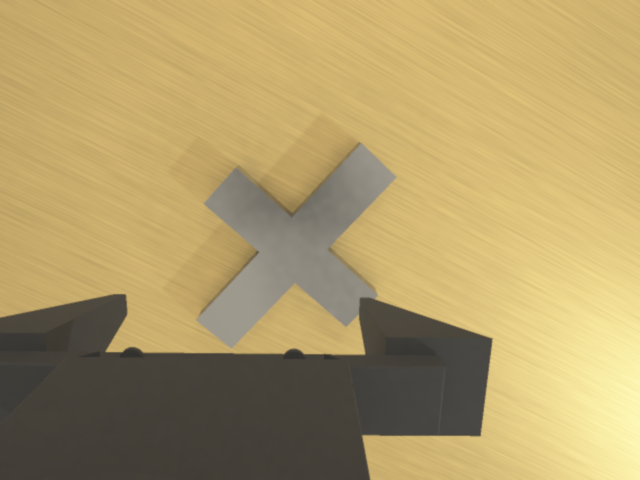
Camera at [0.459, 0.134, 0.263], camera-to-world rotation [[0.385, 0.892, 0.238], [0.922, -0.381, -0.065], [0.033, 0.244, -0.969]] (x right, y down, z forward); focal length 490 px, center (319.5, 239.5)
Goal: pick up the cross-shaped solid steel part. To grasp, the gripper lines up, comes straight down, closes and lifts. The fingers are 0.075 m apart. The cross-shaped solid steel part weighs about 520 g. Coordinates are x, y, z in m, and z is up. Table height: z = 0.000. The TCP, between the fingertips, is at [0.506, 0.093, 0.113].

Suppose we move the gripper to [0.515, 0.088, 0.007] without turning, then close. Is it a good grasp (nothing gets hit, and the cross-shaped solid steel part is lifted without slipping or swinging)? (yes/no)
no

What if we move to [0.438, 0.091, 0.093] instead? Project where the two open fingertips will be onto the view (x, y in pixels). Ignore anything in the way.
[43, 104] and [272, 111]

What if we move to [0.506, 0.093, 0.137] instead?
[96, 336] and [368, 339]
